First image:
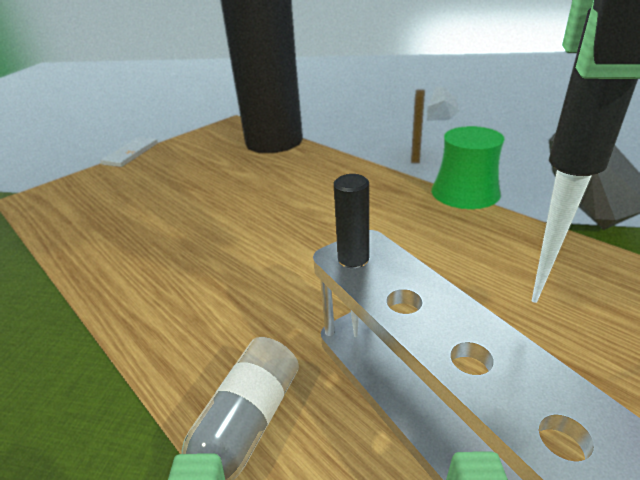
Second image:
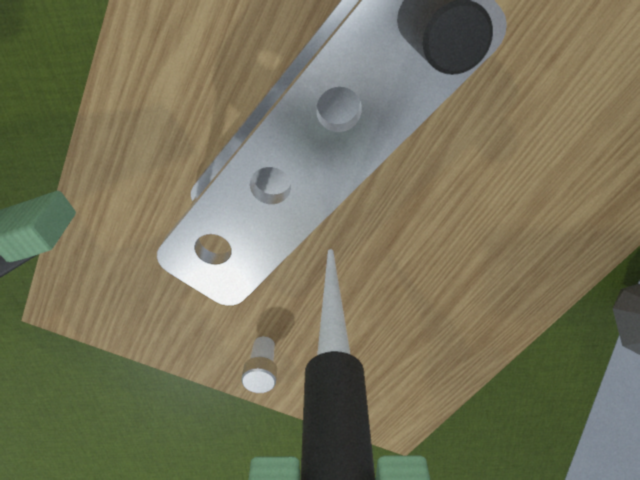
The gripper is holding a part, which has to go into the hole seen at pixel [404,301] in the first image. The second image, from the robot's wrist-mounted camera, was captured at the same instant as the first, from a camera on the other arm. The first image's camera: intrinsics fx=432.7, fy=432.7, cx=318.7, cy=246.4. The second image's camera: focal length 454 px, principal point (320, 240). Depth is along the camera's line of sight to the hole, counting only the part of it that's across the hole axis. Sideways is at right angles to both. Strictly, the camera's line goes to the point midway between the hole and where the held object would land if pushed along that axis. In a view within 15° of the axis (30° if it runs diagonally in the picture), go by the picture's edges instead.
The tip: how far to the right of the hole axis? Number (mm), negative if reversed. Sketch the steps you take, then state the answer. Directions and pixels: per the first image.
Tip at (534, 300), hole at (404, 301)
Gap along the axis ≈ 11.1 mm
Pushed straight in, it lands at (527, 323)
Its miss has a component of 124.9 px to the right
Scale that way ≈ 2.89 px/mm
Offset = 124.9 / 2.89 = 43.2 mm
Answer: +43.2

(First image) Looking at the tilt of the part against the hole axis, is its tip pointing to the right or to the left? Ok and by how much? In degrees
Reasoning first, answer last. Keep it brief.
Tip at (534, 300)
50 mm back along its center line: (576, 165)
If it were straight, that would be at (576, 165)
The difference has a component of 0.0 px to the left
At about 4.22 px/mm, that's 0.0 / 4.22 = 0.0 mm
Its back end leans asin(0.0 / 50) = 0° that way
Answer: 0°
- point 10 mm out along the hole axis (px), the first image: (405, 281)
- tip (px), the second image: (330, 251)
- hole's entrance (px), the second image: (338, 109)
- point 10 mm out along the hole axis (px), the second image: (340, 120)
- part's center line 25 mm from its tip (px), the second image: (332, 300)
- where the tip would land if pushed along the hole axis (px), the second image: (330, 233)
